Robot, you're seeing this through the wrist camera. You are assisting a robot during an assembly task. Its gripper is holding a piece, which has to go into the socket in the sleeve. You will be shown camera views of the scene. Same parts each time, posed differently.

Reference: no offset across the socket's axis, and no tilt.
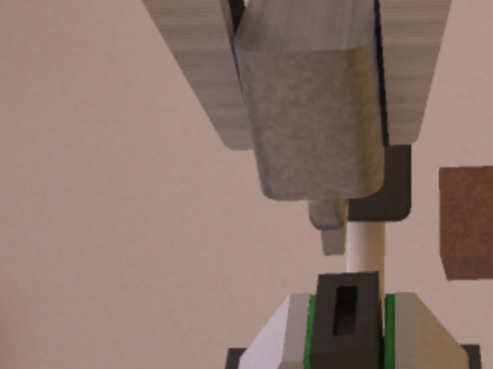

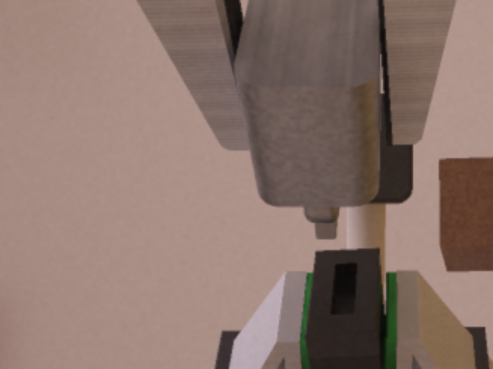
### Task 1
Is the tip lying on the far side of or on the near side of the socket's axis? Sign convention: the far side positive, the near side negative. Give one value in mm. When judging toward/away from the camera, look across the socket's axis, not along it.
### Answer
9

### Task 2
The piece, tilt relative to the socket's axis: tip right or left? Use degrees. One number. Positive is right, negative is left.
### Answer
-1

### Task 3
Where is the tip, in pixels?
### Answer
(328, 213)

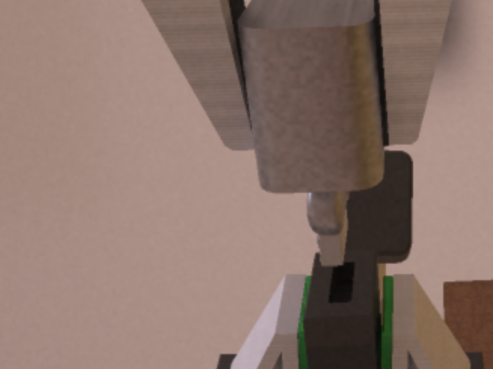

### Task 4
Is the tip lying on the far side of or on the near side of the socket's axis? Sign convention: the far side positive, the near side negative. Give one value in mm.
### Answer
-5

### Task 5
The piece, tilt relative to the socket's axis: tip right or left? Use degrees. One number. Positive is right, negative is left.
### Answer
0

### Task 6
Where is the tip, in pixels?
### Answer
(335, 246)
